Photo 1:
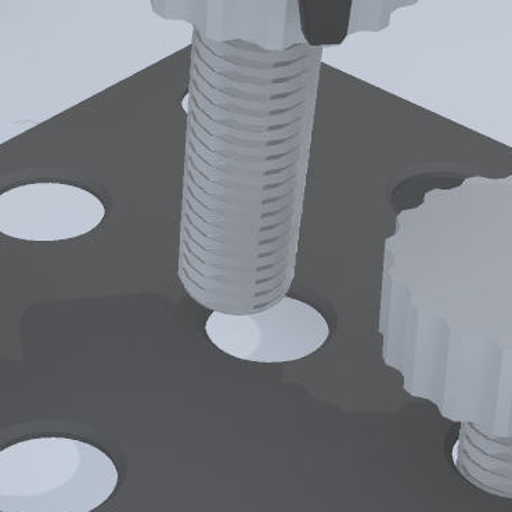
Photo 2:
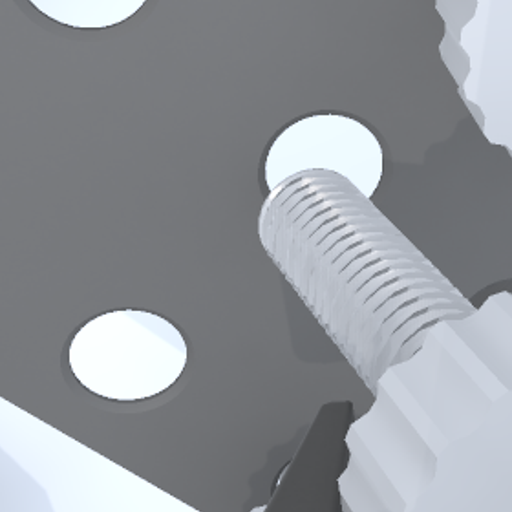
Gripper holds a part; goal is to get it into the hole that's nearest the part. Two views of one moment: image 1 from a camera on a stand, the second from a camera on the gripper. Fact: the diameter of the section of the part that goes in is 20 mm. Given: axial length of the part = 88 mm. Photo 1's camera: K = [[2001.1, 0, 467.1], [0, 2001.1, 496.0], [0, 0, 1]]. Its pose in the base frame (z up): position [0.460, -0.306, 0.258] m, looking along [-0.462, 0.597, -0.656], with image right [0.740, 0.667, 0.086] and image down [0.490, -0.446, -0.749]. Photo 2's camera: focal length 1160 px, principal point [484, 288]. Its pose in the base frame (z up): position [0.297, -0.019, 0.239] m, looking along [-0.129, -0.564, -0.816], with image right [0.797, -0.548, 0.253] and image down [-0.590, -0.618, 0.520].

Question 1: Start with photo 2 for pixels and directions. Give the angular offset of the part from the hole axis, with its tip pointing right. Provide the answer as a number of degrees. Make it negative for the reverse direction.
-13
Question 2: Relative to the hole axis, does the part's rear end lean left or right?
Right
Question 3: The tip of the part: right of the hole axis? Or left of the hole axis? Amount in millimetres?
Left, 5.1 mm
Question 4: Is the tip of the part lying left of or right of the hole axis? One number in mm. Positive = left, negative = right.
5.1
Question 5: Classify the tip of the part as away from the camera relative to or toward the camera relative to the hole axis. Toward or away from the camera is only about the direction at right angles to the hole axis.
Away
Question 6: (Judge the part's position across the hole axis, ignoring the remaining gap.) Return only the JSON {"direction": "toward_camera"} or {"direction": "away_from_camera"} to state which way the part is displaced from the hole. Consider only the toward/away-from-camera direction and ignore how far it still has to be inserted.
{"direction": "away_from_camera"}
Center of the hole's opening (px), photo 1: [267, 319]
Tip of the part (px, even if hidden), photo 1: [235, 274]
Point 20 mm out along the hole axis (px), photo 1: [270, 222]
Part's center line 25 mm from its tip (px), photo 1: [245, 171]
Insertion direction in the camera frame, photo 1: [-0.09, 0.75, 0.66]
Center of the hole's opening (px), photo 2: [326, 172]
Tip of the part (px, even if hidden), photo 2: [309, 217]
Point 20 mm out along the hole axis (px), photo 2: [343, 225]
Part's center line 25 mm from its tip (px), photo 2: [364, 281]
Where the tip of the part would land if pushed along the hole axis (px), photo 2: [304, 200]
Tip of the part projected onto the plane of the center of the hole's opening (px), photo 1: [235, 306]
